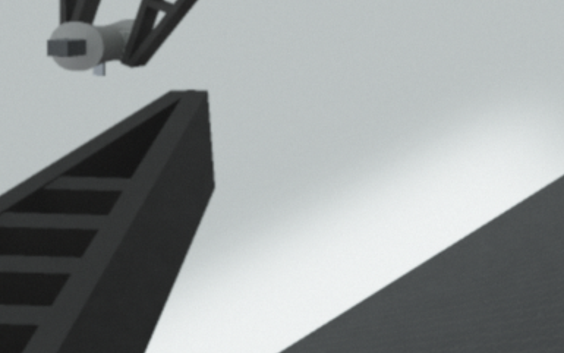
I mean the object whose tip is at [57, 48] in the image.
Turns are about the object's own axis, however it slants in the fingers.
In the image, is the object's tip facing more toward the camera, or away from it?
toward
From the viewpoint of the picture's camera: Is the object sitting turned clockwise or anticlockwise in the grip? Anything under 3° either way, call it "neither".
anticlockwise
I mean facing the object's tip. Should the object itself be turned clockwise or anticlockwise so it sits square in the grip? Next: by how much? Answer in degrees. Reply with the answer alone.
19° clockwise
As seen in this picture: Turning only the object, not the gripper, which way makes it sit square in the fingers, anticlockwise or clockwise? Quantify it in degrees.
19° clockwise
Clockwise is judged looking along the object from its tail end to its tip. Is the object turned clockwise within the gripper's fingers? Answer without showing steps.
yes
